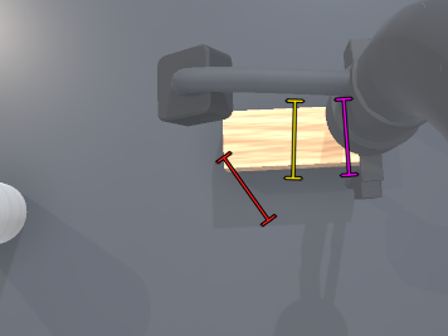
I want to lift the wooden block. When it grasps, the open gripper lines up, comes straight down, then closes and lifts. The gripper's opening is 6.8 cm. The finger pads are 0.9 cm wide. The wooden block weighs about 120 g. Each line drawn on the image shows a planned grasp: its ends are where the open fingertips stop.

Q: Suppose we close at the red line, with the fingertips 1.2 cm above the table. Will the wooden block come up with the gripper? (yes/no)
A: no
